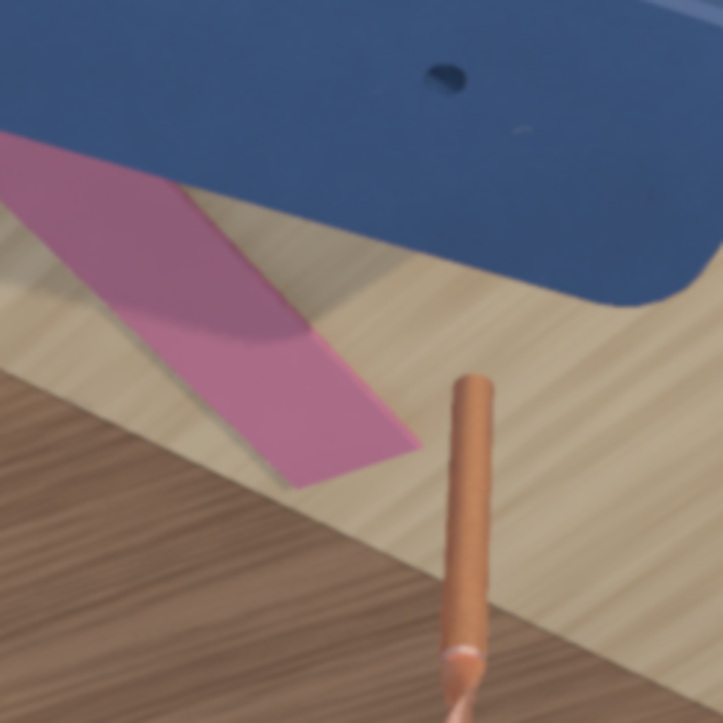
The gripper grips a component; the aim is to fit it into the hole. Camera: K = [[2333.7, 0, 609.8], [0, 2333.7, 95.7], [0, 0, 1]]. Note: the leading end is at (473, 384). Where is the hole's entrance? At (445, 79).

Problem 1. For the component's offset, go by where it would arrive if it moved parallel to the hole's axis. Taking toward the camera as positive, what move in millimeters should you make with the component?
-1.7 mm

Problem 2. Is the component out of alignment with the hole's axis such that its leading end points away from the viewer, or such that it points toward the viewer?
Away

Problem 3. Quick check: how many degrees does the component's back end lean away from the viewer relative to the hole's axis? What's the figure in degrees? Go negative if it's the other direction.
-3
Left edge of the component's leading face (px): (452, 383)
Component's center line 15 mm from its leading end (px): (467, 548)
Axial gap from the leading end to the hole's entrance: 34.0 mm
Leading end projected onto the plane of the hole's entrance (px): (485, 67)
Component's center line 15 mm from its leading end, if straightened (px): (467, 555)
